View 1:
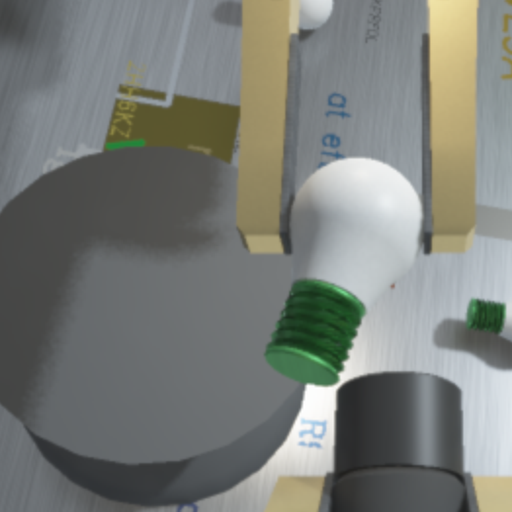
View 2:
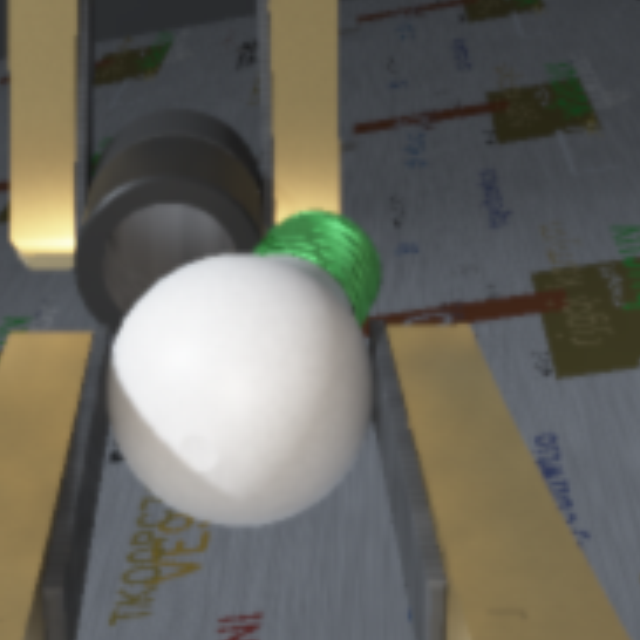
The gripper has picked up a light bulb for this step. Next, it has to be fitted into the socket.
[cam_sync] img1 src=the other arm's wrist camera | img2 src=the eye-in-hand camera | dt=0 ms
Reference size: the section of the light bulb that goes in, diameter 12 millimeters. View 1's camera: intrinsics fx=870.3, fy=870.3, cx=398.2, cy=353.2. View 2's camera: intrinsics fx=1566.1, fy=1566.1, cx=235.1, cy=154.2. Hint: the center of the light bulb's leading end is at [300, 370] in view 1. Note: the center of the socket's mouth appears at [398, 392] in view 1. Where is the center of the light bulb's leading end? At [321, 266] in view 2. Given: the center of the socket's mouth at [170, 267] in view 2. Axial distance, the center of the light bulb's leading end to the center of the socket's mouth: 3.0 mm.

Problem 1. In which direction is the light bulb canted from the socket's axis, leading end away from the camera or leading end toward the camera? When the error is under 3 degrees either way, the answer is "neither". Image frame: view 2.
neither

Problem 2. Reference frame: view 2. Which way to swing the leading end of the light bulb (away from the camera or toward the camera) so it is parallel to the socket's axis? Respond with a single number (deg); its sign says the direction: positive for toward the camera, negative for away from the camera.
-1

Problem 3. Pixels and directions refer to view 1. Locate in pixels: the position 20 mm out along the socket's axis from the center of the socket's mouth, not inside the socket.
[398, 268]

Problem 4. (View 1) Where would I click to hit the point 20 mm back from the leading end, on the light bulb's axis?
[346, 255]

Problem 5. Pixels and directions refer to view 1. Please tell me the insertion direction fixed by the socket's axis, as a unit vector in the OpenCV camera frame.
[0.00, 0.93, -0.37]

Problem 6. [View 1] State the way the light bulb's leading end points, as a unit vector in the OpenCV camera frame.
[-0.31, 0.88, -0.37]

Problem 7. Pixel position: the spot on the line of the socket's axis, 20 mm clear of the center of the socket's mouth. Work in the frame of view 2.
[162, 357]

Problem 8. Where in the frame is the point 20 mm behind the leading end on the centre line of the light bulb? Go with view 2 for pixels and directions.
[259, 359]

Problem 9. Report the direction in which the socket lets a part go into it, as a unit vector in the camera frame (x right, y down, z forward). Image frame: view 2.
[-0.01, -0.30, 0.95]

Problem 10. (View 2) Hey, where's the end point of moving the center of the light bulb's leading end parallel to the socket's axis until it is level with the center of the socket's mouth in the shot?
[319, 255]

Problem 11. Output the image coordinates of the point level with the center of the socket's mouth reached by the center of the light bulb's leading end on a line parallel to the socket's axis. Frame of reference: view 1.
[300, 389]

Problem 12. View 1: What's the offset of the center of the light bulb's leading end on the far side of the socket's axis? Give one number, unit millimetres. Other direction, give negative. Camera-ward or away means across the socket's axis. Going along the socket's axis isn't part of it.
-0.1
